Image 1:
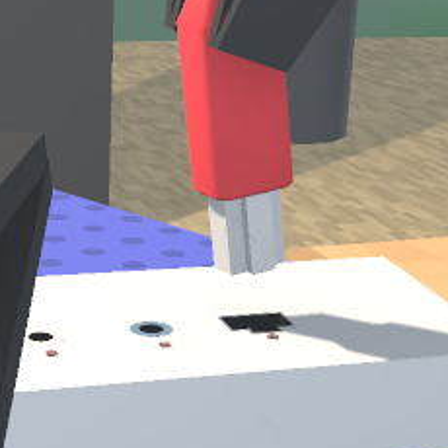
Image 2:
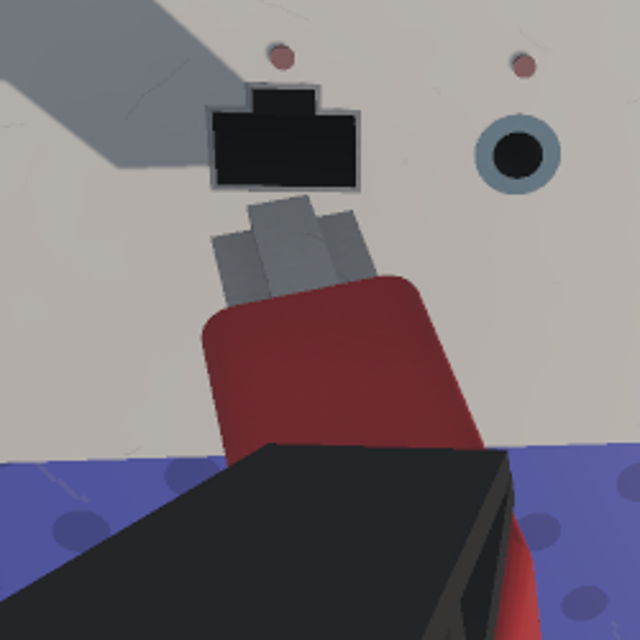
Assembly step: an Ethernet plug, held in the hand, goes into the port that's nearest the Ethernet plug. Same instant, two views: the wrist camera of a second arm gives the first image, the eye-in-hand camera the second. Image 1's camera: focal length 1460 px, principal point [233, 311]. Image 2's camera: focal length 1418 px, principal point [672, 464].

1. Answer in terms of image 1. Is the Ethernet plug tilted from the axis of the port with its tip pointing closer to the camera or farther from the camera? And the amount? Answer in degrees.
1° farther

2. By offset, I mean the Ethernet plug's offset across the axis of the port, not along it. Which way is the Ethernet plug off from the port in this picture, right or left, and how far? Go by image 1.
Left, 2 mm

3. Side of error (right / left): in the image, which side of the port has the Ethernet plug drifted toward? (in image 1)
Left

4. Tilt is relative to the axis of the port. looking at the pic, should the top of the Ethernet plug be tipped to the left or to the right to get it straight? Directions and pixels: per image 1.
right

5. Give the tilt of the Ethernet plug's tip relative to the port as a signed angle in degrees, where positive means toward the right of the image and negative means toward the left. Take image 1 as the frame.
+8°

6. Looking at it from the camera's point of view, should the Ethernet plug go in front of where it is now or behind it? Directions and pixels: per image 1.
front

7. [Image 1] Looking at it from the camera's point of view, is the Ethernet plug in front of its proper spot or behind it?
behind

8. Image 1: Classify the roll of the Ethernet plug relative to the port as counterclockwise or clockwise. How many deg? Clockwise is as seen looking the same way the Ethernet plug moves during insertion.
9° counterclockwise

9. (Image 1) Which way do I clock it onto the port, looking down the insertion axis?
Clockwise
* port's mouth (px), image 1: [256, 321]
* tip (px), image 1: [250, 264]
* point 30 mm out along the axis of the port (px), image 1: [266, 163]
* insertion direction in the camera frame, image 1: [-0.05, 0.94, 0.34]
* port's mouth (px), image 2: [285, 150]
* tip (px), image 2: [289, 256]
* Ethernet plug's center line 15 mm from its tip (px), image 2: [320, 355]
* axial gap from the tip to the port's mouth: 9 mm
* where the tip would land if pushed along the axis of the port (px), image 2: [287, 204]
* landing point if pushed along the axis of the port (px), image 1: [247, 312]
